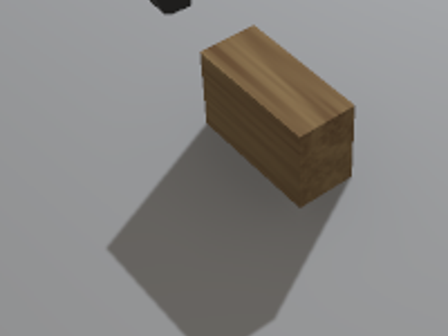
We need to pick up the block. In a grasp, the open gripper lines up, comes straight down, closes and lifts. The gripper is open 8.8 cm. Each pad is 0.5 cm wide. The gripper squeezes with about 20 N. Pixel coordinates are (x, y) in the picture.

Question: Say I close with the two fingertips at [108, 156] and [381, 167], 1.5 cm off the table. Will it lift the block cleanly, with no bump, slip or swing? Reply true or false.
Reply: false
